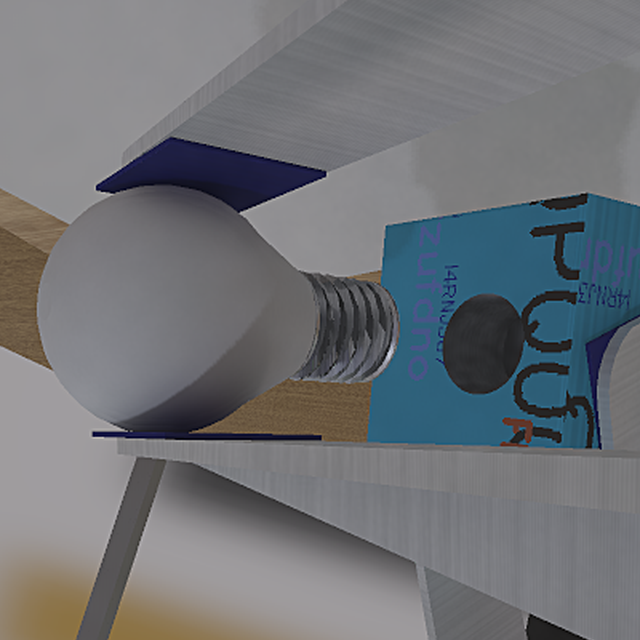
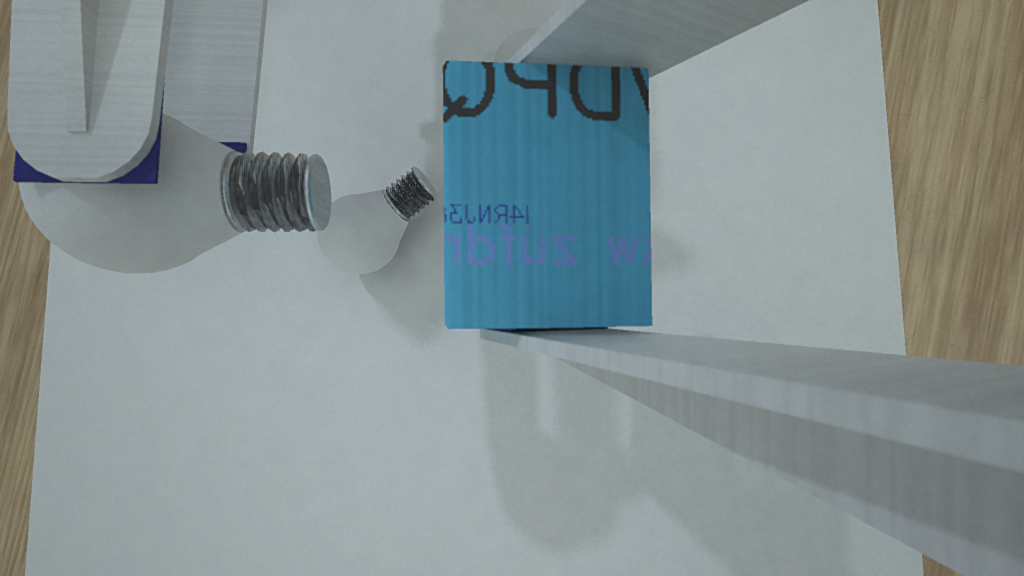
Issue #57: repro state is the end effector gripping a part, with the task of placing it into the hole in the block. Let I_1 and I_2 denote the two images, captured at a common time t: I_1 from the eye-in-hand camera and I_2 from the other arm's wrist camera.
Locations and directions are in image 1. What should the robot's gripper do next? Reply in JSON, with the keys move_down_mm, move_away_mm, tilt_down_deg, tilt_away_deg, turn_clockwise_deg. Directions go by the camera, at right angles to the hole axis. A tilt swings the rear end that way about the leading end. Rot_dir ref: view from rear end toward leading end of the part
{"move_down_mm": 0.0, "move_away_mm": 0.0, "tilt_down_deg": 0, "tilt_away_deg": 0, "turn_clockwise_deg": 0}
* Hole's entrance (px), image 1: (481, 344)
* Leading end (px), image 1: (365, 333)
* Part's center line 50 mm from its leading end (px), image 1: (79, 304)
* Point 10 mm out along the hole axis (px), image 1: (441, 340)
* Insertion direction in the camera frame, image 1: [0.87, 0.01, 0.49]
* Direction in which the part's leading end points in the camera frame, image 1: [0.87, 0.01, 0.49]
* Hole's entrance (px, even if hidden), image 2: (449, 194)
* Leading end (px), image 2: (321, 193)
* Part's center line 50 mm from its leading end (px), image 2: (70, 190)
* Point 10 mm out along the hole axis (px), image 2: (403, 194)
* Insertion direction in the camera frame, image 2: [0.99, -0.01, 0.10]
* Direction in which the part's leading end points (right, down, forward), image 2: [0.99, -0.01, 0.10]
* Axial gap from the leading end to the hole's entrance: 27.2 mm
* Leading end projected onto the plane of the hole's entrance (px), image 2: (449, 194)
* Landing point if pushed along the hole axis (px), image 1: (481, 344)
